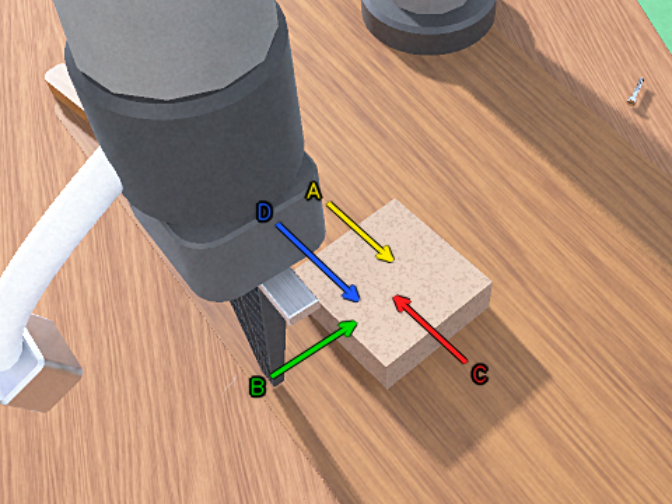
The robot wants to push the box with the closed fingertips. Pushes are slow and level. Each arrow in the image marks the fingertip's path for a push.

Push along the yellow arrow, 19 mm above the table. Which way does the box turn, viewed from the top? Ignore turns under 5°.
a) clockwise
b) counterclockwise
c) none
a
